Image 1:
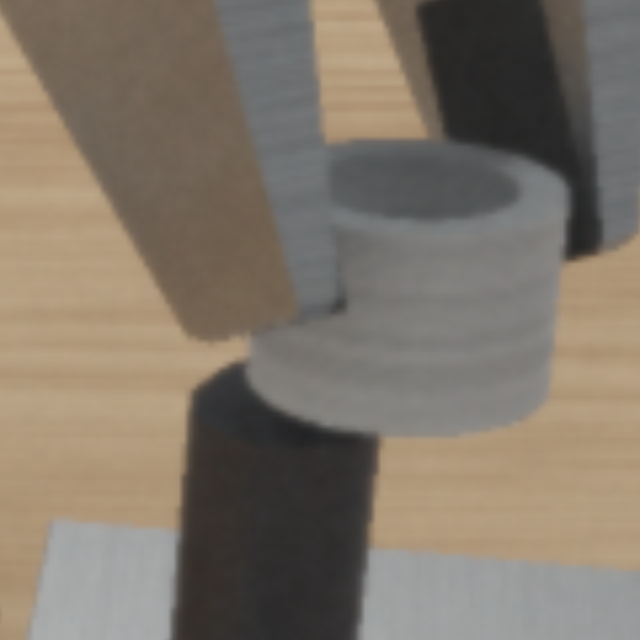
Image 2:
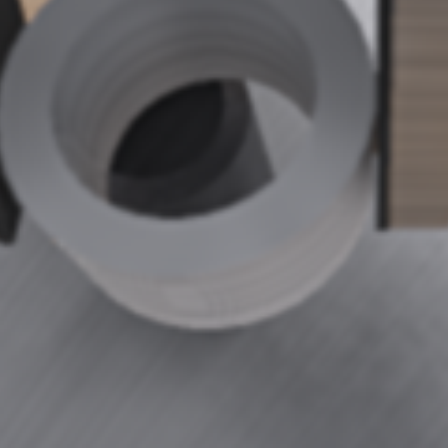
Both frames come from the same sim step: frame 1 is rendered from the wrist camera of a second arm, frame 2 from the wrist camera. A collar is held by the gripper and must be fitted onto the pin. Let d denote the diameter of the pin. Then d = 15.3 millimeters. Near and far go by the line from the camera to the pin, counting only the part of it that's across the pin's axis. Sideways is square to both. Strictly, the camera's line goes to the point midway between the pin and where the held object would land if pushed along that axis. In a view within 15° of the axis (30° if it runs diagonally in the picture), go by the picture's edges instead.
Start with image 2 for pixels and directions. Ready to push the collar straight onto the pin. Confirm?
No. Swing the collar's top 2° toward the viewer, pivoting on its lower end. Move the collar 1.8 mm to the left and 8.3 mm away from the viewer. Then guide it straight on.
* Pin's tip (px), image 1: [287, 385]
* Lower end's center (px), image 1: [396, 382]
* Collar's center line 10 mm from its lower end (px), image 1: [406, 262]
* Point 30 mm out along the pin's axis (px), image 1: [321, 25]
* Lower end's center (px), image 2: [214, 177]
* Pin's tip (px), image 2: [149, 107]
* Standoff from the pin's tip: 1.8 mm
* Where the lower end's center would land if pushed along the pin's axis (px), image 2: [218, 183]
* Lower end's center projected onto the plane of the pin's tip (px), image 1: [394, 403]
